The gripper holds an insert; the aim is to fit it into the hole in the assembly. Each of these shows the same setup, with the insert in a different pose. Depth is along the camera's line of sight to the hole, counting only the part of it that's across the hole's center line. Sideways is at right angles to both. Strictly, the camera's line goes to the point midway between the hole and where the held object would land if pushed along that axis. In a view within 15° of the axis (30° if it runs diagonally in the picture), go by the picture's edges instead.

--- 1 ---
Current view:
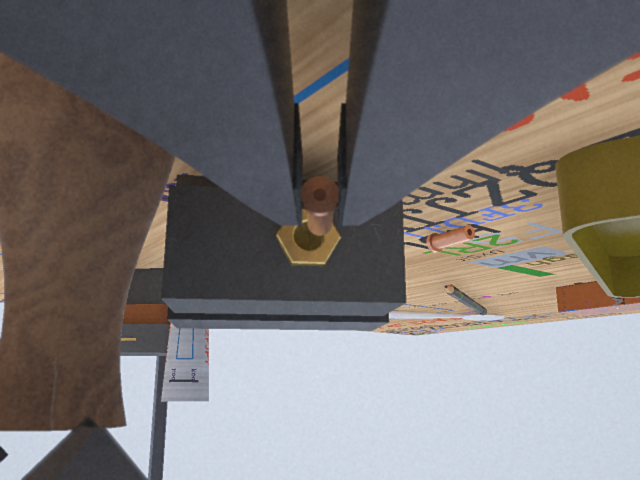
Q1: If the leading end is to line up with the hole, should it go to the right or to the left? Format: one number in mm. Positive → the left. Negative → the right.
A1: +1.5
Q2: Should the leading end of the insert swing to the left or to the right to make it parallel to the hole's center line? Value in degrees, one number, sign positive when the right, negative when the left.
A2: -7
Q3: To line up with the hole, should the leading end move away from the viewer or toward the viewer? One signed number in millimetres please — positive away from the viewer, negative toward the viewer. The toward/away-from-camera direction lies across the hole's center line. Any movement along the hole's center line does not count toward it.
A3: -0.9
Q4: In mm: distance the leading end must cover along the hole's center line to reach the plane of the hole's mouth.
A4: 11.1 mm

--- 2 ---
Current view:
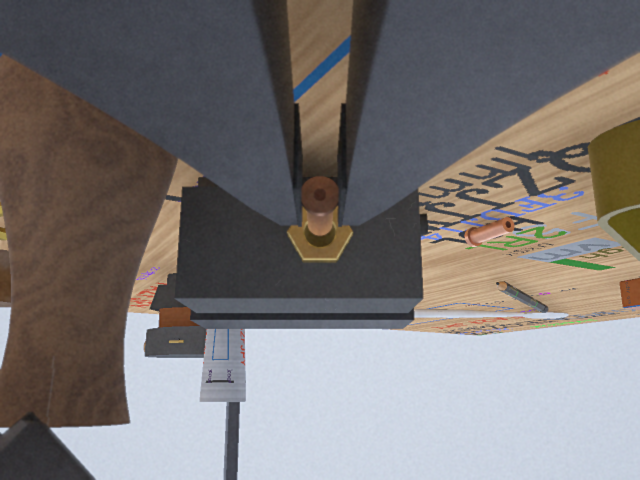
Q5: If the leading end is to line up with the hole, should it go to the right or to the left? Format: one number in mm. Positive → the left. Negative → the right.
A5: 0.0
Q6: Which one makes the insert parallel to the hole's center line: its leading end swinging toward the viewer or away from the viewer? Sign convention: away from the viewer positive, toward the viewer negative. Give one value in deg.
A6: 0
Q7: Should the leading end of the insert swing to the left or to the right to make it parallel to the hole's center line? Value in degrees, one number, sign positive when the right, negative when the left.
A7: 0
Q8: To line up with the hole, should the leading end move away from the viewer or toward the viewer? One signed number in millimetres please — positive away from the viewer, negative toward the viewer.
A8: 0.0
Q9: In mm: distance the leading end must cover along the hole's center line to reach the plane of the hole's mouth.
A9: 7.8 mm

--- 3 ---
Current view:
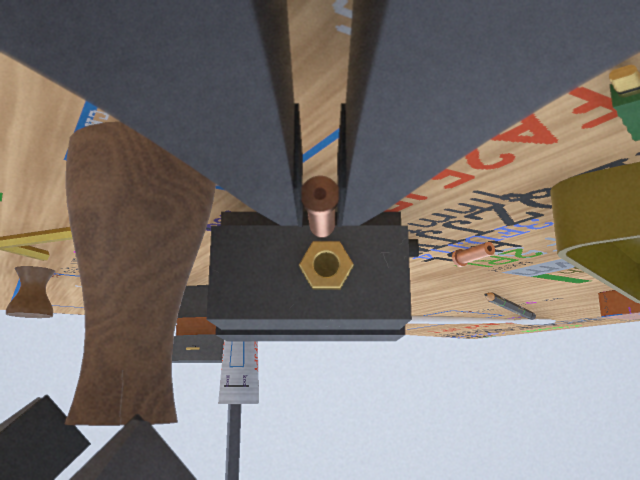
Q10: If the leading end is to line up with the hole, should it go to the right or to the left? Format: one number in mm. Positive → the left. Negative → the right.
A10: -1.5
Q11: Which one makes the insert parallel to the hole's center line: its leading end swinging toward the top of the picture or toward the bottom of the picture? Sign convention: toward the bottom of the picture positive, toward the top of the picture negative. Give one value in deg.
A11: -2
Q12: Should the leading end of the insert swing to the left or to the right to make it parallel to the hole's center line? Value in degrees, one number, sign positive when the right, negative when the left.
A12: -1
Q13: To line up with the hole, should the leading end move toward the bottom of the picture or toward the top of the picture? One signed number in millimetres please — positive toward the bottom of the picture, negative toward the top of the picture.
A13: +0.9
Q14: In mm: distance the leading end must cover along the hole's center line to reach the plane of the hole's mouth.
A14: Unclear when looking along the axis: roughly 26 to 46 mm. A look from the side would help.

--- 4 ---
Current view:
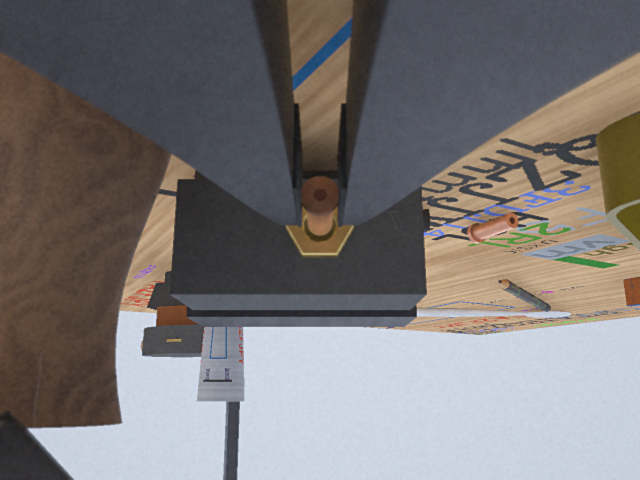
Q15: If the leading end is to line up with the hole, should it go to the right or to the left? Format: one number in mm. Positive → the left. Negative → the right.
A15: 0.0
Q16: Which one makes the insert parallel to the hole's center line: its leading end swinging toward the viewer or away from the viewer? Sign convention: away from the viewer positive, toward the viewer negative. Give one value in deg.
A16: 0
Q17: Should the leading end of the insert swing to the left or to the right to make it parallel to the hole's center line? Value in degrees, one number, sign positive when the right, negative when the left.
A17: 0
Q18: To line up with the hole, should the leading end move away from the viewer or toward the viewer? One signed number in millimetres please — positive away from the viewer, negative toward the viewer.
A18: +0.2
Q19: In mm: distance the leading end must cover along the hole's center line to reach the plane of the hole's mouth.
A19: 2.6 mm

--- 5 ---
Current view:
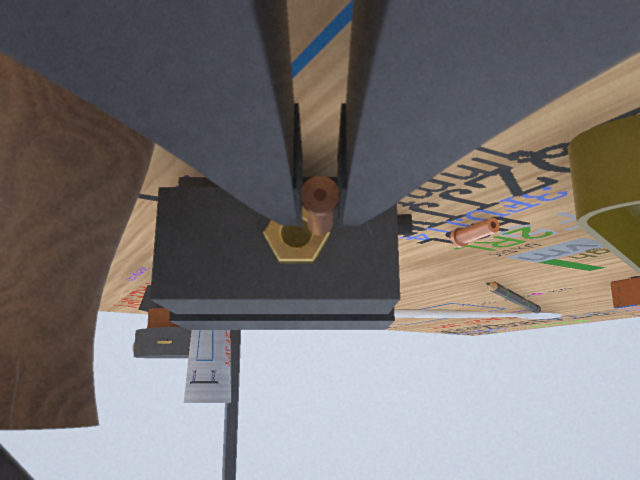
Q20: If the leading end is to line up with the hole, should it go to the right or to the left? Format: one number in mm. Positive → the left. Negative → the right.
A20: +6.3
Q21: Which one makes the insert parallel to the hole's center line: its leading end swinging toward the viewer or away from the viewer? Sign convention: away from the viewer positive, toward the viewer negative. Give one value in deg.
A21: 0
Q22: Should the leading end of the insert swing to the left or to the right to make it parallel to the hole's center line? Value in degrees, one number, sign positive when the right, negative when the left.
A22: 0
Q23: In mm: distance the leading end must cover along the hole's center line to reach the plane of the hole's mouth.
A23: 6.9 mm

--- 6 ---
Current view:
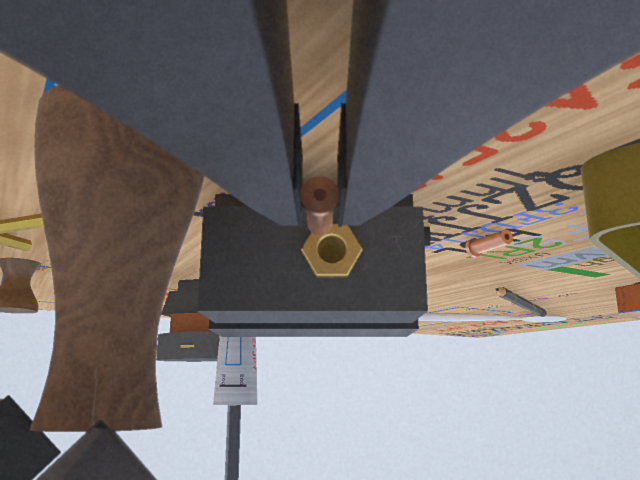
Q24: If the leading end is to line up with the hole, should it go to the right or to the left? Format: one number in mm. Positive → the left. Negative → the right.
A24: -3.5
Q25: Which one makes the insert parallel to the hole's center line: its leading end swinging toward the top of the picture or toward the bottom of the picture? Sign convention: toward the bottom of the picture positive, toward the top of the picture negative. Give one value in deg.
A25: 0
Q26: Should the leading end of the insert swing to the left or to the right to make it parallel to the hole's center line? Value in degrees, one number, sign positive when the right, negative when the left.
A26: 0
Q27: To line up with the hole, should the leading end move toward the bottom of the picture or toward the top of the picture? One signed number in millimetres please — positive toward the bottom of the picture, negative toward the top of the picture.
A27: +1.5
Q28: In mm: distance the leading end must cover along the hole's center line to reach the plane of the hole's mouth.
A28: Unclear when looking along the axis: roughly 7 to 25 mm. A look from the side would help.

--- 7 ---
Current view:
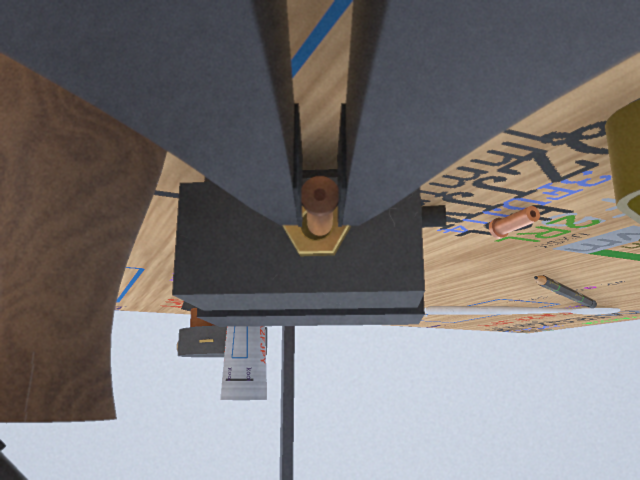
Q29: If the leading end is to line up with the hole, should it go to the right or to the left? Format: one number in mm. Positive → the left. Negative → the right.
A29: +1.0
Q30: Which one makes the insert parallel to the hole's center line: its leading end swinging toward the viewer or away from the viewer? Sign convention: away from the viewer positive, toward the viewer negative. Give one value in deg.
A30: -2
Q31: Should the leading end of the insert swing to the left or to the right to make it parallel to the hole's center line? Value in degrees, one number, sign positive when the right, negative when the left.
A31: +5
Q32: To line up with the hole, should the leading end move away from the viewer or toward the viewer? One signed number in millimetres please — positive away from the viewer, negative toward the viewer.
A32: +1.2
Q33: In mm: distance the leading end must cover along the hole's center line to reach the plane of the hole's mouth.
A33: 3.0 mm

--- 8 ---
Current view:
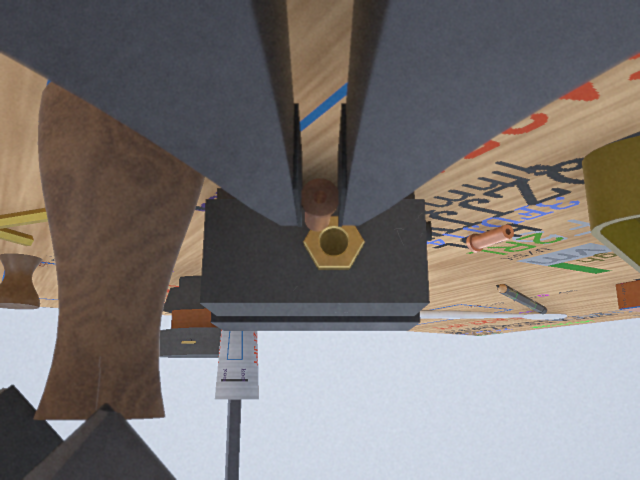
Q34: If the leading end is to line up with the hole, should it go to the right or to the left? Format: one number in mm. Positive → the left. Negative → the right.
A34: -4.8
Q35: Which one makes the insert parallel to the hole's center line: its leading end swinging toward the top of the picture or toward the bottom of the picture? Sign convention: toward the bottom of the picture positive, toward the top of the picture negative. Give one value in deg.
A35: +4
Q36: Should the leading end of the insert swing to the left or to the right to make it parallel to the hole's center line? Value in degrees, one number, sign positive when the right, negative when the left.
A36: +2
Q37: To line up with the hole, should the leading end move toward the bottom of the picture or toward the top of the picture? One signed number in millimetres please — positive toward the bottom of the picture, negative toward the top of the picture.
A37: +0.4
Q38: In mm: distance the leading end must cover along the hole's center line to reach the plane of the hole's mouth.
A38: Unclear when looking along the axis: roughly 6 to 24 mm. A look from the side would help.
